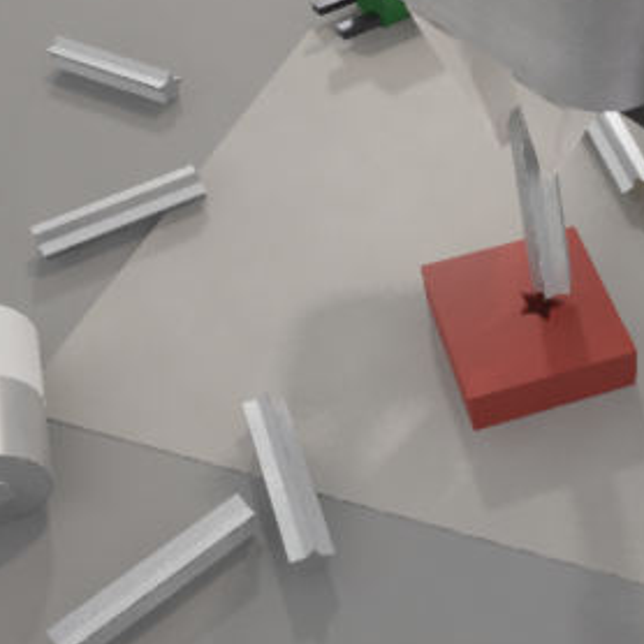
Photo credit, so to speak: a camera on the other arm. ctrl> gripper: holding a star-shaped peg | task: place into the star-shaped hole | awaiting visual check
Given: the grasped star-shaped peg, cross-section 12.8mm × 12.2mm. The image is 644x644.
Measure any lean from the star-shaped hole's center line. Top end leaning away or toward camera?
away
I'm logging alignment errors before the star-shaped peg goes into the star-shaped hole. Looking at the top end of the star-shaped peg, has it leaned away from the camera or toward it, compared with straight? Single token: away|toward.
away
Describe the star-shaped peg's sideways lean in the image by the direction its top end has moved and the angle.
Left, 4°
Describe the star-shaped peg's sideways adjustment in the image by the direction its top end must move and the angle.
Right, 4°
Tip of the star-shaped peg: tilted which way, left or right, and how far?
4° to the right
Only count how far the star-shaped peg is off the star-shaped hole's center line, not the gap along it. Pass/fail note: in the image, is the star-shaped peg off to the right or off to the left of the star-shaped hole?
Off to the right
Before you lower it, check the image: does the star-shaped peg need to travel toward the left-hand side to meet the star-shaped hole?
Yes
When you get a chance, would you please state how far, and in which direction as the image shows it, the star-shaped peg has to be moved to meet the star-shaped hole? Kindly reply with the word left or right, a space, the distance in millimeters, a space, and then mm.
left 5 mm
